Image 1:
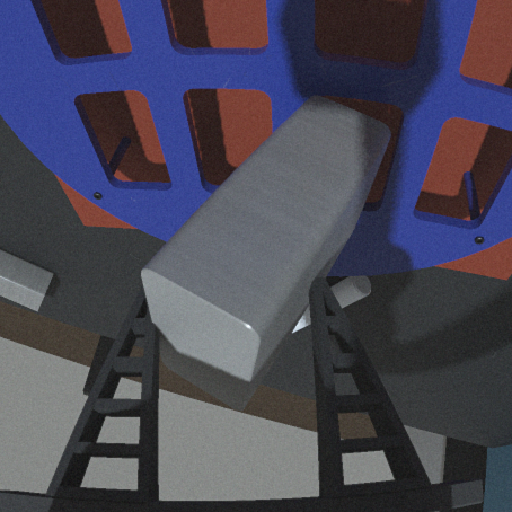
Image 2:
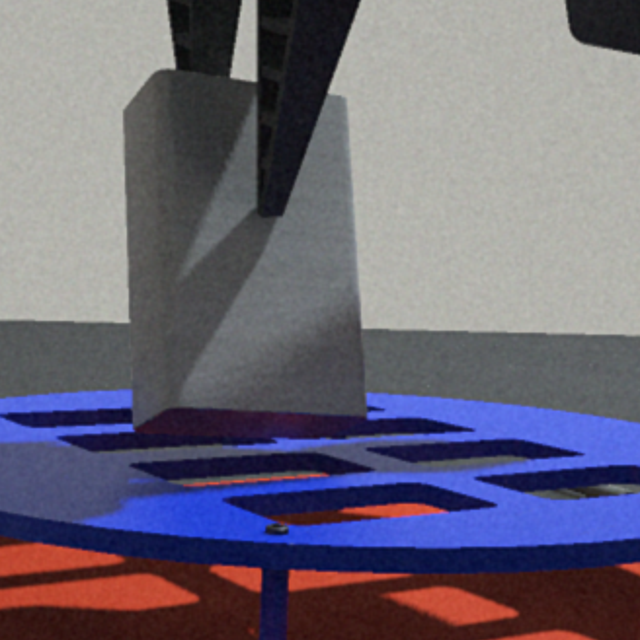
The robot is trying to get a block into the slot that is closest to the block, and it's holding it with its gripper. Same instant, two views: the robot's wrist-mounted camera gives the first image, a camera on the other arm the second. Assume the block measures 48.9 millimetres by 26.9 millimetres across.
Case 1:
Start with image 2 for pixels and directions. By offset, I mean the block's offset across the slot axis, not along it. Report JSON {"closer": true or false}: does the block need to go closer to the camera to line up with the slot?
{"closer": true}

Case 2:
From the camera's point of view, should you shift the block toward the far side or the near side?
The near side

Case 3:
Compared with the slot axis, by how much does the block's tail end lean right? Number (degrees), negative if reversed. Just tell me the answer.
-4.6

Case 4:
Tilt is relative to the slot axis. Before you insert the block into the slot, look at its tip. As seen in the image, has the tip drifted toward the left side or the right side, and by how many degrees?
The right side, 4.6 degrees

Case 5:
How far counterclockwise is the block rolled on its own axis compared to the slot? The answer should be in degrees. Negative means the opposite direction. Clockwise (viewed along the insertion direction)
-6.7

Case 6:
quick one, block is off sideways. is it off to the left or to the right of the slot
to the left

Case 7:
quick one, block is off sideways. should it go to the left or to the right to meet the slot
to the right

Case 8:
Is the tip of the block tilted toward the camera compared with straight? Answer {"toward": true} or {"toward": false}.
{"toward": true}
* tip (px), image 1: [334, 169]
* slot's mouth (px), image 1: [351, 159]
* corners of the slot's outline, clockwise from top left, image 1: [312, 93], [406, 106], [379, 213], [306, 202]
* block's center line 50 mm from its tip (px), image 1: [259, 271]
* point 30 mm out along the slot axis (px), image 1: [347, 225]
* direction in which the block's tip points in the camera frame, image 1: [0.53, -0.74, 0.41]
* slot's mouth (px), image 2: [253, 467]
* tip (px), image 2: [250, 425]
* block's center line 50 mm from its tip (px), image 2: [240, 216]
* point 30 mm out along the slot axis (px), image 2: [257, 333]
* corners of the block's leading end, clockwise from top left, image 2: [128, 432], [169, 407], [373, 417], [320, 440]
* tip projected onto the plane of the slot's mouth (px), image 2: [249, 462]
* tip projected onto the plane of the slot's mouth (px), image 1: [335, 152]
